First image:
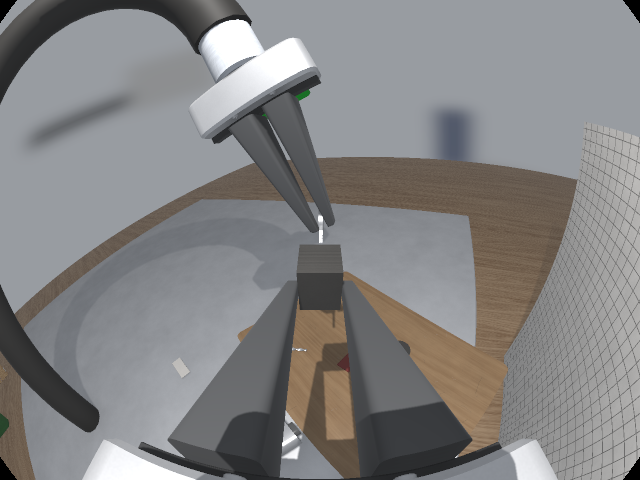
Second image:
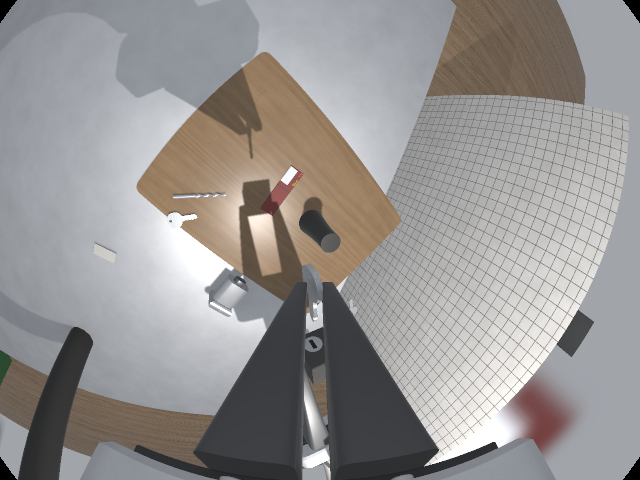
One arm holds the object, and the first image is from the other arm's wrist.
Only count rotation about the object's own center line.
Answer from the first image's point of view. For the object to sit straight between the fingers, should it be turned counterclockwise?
Yes
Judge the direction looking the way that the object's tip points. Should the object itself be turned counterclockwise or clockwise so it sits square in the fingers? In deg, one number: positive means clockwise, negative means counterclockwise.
25
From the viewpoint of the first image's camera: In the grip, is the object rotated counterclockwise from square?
No
